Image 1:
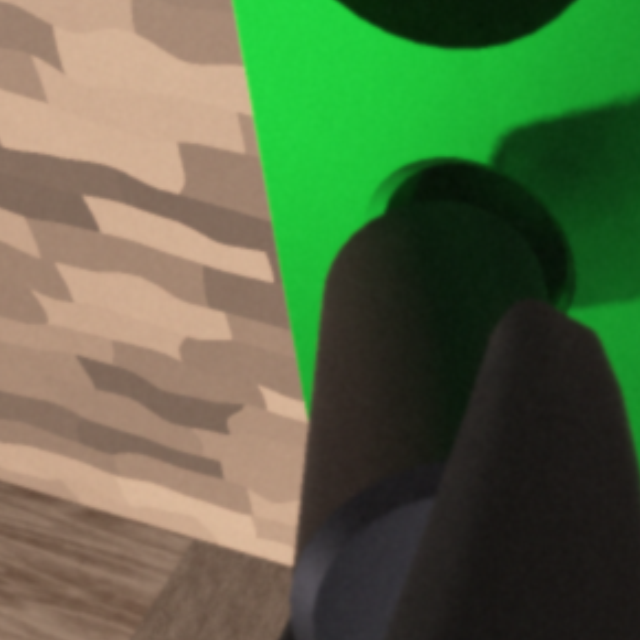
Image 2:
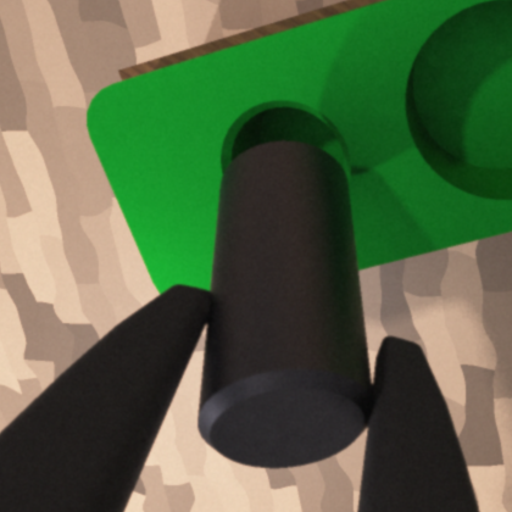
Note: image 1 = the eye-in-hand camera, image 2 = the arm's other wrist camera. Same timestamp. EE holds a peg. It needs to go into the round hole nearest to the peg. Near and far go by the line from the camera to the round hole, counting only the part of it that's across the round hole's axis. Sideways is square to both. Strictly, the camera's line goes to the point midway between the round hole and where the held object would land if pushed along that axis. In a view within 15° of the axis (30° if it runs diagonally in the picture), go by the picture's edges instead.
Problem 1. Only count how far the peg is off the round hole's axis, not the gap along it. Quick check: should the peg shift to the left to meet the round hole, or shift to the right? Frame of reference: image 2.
It should shift to the left.
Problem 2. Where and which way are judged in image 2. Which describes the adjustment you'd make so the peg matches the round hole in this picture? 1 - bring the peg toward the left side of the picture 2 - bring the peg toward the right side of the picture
1
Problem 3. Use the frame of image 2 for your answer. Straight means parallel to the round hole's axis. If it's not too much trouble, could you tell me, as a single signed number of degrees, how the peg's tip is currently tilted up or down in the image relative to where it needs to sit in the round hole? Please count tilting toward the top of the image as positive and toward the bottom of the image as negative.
+24°
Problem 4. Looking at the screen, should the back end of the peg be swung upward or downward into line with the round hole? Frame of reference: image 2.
upward
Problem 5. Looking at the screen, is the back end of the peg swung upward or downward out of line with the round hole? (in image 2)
downward
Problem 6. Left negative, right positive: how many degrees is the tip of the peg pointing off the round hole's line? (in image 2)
-12°
